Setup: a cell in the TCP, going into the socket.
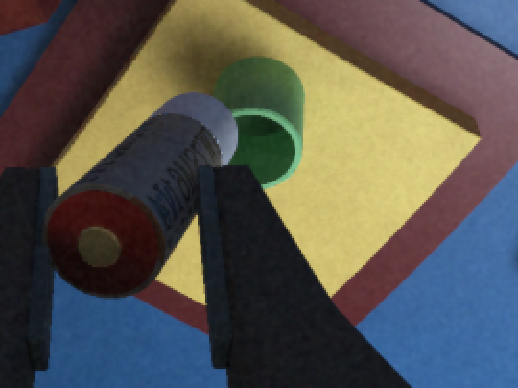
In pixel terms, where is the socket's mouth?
[251, 151]

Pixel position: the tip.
[195, 133]

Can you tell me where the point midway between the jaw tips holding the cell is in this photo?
[127, 182]

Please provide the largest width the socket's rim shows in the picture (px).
87 px

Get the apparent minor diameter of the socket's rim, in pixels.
70 px

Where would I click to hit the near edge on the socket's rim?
[259, 115]

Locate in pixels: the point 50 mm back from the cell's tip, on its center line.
[101, 244]

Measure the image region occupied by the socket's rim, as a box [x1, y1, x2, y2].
[208, 114, 295, 185]

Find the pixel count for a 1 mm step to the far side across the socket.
4.8

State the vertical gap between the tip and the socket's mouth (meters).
0.0067 m

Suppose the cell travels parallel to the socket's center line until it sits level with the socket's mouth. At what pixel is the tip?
[200, 113]

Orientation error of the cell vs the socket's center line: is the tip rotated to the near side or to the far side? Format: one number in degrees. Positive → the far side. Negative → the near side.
16

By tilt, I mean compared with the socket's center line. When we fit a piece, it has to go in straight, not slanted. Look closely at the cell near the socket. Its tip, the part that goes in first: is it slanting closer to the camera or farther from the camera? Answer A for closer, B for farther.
B

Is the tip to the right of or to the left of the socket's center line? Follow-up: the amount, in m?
left, 0.0098 m

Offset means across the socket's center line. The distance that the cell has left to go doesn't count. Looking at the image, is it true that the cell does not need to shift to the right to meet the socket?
No

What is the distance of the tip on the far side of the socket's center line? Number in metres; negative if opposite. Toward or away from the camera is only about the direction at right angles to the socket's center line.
-0.0059

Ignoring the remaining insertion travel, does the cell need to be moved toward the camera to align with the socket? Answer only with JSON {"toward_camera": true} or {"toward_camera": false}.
{"toward_camera": false}

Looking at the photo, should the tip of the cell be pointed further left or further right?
It should be pointed further left.

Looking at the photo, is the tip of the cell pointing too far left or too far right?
It's pointing too far right.

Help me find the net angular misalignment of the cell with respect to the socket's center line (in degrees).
17°
